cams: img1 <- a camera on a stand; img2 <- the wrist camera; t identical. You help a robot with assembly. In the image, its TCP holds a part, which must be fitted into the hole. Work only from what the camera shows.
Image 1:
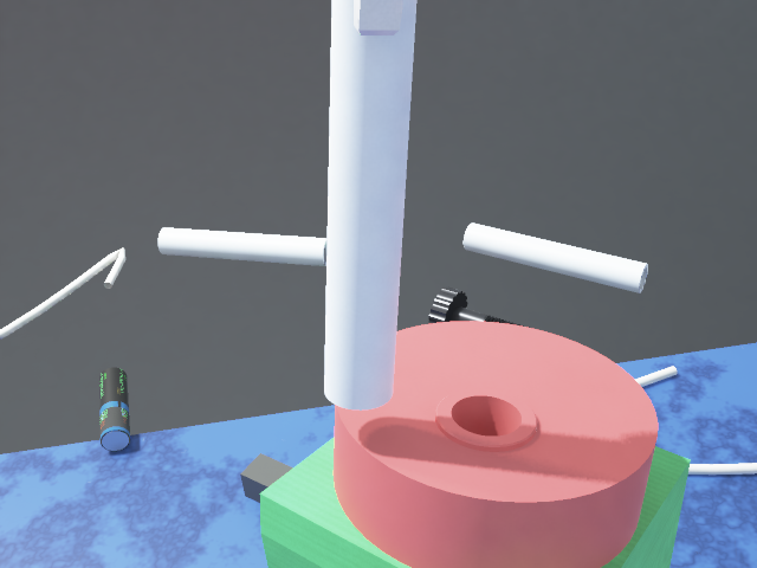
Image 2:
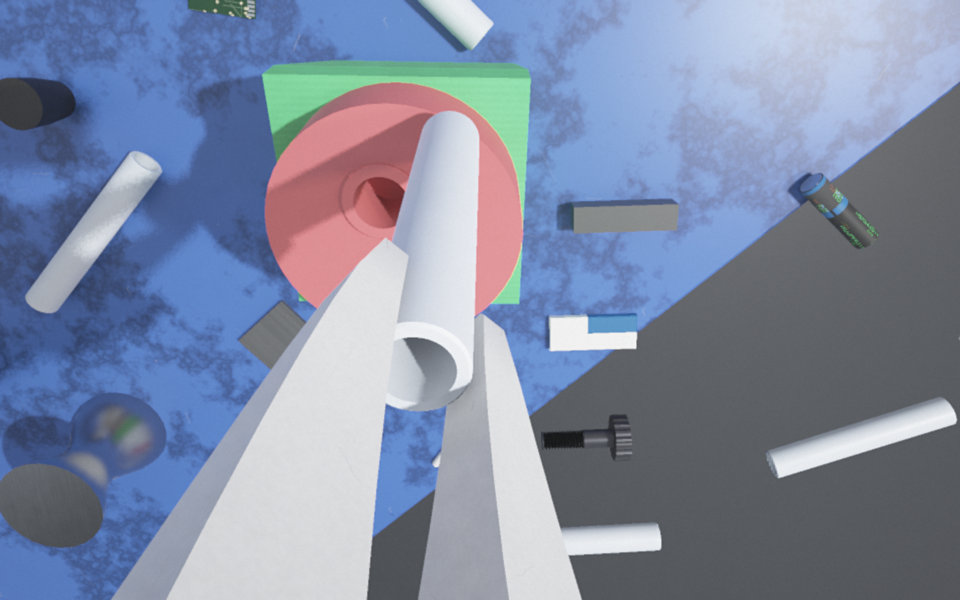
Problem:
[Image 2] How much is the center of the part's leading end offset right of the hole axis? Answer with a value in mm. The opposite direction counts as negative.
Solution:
16
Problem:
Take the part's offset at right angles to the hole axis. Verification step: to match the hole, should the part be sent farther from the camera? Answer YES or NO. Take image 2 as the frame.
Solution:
YES
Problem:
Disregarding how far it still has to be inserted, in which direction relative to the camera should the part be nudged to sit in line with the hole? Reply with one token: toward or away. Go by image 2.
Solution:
away
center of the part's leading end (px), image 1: (358, 390)
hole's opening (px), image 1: (486, 415)
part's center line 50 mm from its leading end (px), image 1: (365, 209)
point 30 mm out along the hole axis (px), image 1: (497, 318)
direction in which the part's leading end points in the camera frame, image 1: [-0.05, 0.89, 0.45]
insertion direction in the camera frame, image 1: [-0.05, 0.89, 0.45]
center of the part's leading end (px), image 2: (450, 140)
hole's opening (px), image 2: (381, 203)
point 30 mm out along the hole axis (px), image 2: (367, 243)
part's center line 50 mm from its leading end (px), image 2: (440, 207)
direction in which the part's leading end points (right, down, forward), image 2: [0.00, -0.53, 0.85]
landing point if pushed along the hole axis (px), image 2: (451, 128)
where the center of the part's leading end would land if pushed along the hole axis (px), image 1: (357, 426)
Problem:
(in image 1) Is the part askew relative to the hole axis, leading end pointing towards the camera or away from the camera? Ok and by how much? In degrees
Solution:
0 degrees
